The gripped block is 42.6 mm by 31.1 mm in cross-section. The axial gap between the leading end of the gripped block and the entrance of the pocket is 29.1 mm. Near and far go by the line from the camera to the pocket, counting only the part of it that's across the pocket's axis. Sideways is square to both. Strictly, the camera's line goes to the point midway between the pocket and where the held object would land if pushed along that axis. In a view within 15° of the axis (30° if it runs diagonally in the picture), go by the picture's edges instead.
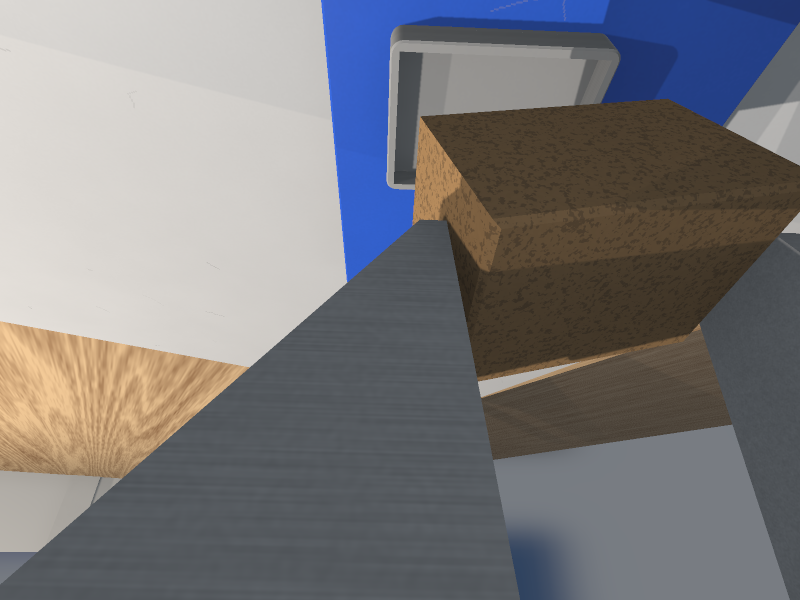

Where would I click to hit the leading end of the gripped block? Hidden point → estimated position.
(522, 192)
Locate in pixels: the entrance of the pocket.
(488, 130)
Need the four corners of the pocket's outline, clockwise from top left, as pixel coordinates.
(399, 51), (612, 60), (554, 189), (393, 183)
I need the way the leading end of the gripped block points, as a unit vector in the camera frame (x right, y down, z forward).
[-0.22, -0.70, 0.67]
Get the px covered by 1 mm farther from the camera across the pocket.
3.7
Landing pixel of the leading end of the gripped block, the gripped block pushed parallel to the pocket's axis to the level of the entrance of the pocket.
(499, 112)
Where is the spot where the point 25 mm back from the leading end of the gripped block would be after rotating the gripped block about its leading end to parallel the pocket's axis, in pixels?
(554, 300)
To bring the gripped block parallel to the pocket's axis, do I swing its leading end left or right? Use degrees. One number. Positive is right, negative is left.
15
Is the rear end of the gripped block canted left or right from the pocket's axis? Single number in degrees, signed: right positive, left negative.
15
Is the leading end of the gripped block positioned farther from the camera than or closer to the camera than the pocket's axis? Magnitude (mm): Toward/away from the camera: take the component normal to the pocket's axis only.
closer, 3 mm
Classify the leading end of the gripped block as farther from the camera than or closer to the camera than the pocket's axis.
closer
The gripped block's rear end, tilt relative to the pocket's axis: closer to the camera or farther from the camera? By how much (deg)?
0°
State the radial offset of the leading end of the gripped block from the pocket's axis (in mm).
5 mm
